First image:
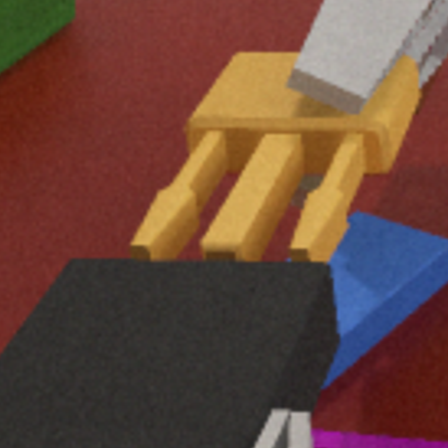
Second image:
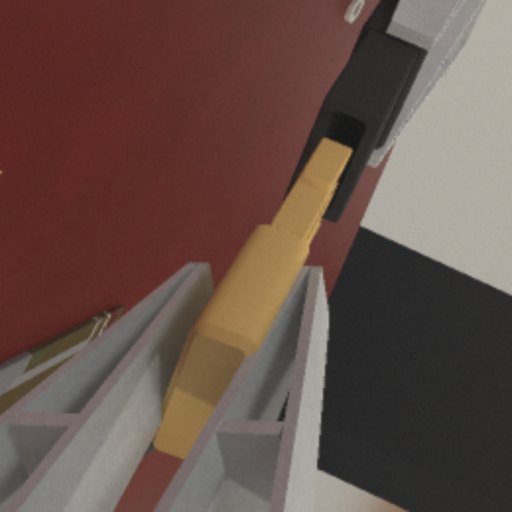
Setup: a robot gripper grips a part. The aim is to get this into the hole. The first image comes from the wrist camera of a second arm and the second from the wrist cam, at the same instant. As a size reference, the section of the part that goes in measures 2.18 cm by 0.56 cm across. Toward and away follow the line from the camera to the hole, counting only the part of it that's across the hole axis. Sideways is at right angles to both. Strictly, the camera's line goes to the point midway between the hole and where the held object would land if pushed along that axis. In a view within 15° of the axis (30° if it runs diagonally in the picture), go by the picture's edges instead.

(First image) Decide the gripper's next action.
It's lined up and straight, so push it straight in.
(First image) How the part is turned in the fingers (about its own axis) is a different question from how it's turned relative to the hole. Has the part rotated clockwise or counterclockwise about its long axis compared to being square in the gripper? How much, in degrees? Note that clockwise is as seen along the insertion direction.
clockwise, 25.8 degrees
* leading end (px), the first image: (221, 267)
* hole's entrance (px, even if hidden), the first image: (207, 301)
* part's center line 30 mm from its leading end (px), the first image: (304, 118)
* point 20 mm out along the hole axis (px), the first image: (269, 188)
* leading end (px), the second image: (320, 183)
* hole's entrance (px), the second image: (331, 162)
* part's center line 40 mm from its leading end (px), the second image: (201, 395)
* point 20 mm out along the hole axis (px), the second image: (284, 244)
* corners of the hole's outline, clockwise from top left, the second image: (333, 109), (368, 123), (328, 212), (296, 199)
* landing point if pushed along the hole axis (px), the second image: (331, 164)
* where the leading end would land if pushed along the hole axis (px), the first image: (203, 299)
